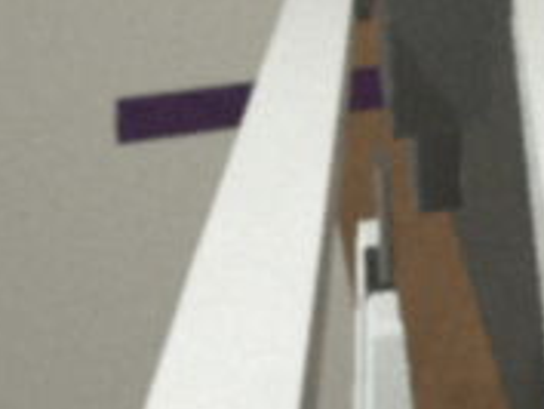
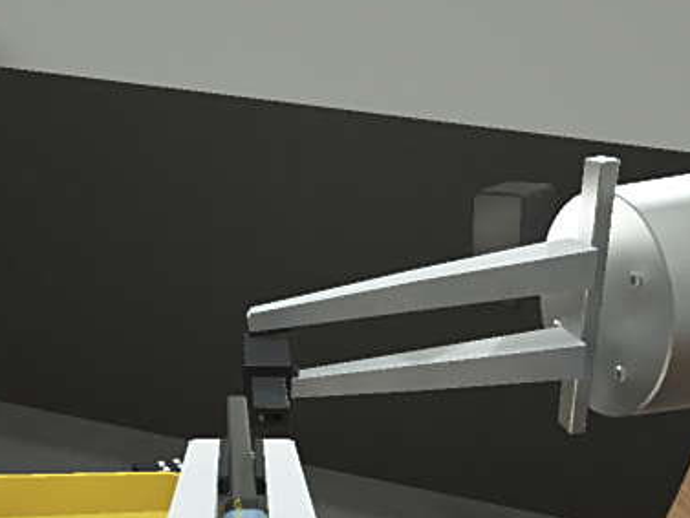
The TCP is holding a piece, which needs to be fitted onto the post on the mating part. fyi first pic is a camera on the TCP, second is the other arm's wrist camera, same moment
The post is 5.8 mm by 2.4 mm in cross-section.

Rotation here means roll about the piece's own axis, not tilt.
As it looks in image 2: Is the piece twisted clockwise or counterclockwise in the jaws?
Clockwise

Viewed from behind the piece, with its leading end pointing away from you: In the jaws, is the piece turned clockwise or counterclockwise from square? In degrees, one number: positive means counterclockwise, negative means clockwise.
10
